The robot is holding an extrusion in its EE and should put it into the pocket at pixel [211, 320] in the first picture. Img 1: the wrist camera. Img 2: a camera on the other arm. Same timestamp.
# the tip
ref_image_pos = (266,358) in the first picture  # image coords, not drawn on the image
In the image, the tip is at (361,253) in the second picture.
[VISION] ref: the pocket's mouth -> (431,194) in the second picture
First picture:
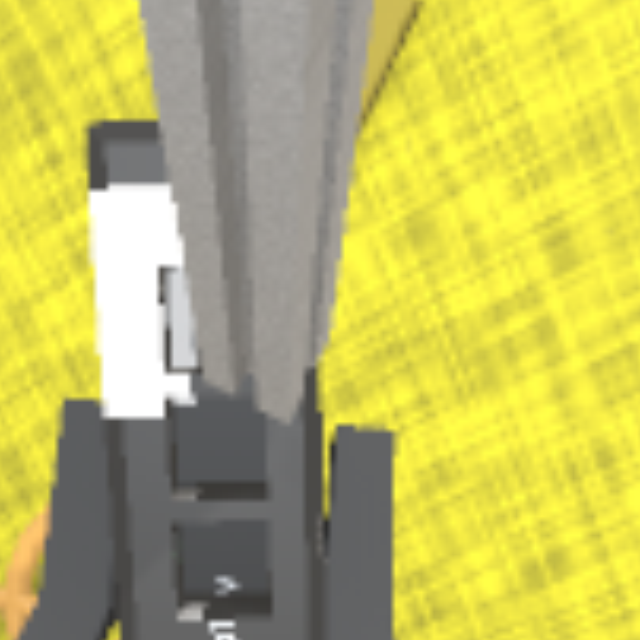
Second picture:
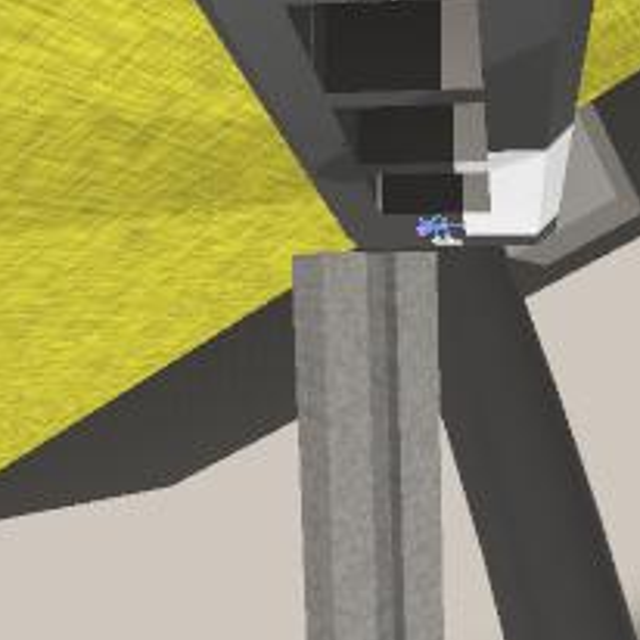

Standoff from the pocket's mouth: 7 mm
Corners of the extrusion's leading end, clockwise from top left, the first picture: (244,291), (330,336), (288,425), (203,380)

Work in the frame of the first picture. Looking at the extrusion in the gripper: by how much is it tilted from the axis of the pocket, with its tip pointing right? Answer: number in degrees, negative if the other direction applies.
0

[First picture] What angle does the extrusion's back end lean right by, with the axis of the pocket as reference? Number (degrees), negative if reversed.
0

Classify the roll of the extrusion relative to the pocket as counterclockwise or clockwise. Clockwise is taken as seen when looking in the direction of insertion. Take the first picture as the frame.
Clockwise

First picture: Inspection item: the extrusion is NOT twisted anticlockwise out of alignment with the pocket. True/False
True

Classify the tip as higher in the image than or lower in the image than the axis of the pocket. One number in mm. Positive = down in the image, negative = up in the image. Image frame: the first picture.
4

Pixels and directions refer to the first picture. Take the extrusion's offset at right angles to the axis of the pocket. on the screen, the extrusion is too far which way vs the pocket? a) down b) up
a
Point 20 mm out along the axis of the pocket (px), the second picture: (430,410)
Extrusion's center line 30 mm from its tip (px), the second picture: (371,583)
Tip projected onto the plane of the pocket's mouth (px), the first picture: (266,356)
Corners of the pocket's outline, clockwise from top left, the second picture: (362,174), (488,171), (491,212), (381,215)
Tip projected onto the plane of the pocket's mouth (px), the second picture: (362,182)
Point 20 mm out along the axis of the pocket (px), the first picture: (207,323)

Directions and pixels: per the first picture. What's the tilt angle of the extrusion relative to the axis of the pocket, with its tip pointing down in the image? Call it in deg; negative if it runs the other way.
15

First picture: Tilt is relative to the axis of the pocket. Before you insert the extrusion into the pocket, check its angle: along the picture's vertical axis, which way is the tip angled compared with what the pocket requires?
Down
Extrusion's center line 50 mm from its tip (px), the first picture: (264,204)

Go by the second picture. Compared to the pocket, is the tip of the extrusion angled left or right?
Left.

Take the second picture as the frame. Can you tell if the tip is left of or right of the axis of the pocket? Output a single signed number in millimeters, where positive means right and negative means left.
-6

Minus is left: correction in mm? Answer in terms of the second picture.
6 mm
